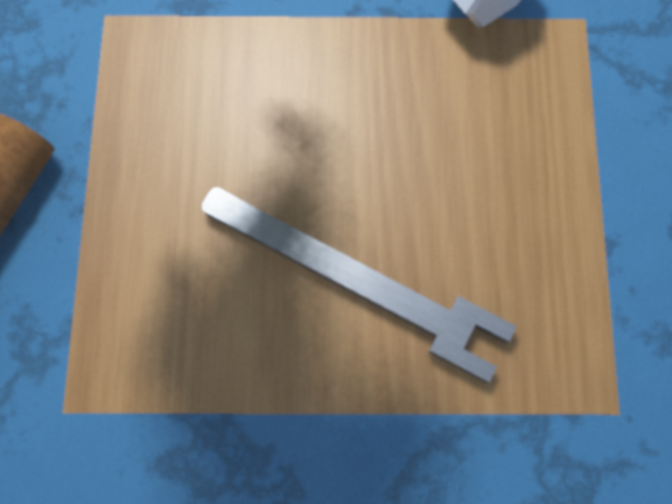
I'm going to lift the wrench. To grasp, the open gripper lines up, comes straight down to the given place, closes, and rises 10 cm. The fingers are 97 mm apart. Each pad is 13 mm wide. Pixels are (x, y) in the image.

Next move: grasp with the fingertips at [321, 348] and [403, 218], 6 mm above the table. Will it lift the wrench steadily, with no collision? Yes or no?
Yes
